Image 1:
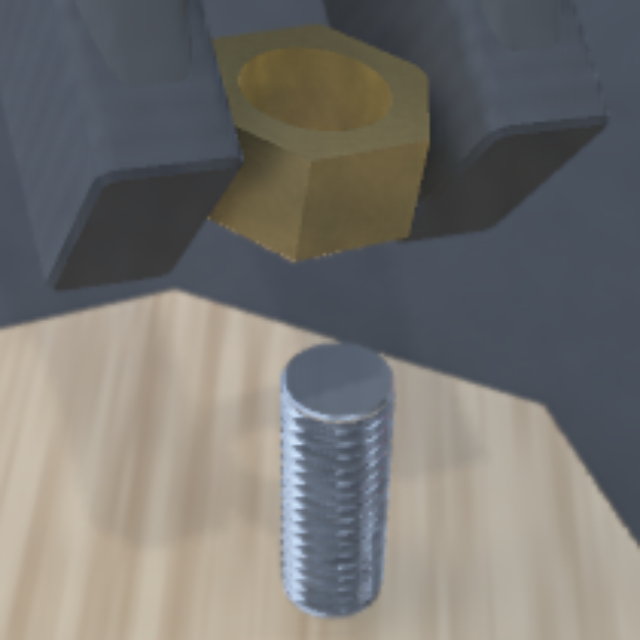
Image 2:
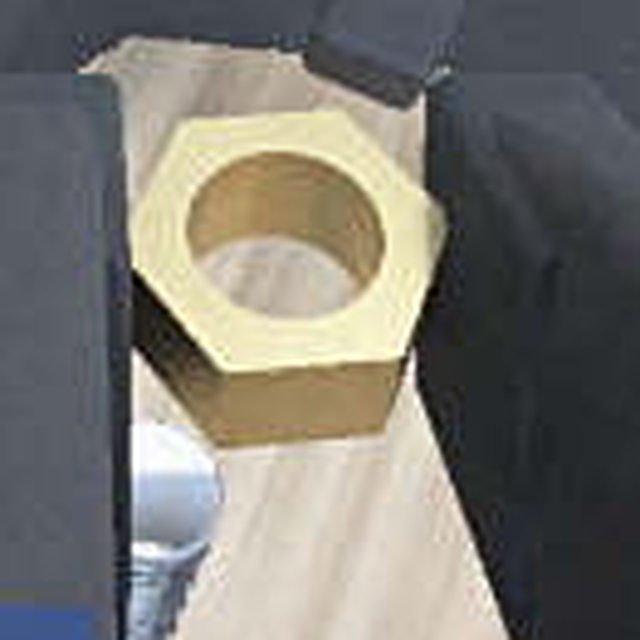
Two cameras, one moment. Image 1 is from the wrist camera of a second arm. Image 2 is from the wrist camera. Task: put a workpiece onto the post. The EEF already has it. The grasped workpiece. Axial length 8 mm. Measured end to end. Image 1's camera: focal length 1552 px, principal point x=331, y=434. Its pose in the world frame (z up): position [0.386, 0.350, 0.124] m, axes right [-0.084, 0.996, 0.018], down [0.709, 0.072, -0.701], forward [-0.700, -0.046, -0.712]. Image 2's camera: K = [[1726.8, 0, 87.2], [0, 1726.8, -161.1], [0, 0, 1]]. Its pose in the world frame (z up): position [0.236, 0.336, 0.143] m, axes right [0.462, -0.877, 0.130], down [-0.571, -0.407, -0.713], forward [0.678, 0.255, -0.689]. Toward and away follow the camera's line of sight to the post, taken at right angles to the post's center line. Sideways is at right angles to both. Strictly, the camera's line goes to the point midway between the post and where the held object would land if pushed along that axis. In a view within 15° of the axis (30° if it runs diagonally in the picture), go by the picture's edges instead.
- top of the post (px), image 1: x=338, y=378
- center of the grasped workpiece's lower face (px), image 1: x=299, y=188
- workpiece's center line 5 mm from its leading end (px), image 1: x=308, y=130
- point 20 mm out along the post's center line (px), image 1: x=343, y=184
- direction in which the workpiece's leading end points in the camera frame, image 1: [-0.14, 0.72, 0.68]
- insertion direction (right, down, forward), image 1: [-0.02, 0.70, 0.71]
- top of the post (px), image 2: x=152, y=487
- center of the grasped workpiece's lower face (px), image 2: x=273, y=316
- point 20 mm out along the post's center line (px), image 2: x=206, y=330
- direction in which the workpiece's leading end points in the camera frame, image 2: [0.00, 0.73, 0.69]
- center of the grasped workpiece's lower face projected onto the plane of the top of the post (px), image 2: x=209, y=481
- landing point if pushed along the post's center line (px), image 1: x=299, y=394
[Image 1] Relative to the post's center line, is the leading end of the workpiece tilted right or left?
left
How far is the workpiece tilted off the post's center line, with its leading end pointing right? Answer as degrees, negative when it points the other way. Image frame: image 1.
-7
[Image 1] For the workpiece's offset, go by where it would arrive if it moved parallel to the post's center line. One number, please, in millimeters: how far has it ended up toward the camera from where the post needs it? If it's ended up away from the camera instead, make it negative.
+2.1 mm
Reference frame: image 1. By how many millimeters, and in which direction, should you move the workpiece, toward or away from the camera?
2.1 mm away from the camera
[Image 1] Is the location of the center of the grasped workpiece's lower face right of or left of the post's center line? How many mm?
3.3 mm left
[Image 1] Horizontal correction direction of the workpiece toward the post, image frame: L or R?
R
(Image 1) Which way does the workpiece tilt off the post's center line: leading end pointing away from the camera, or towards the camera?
towards
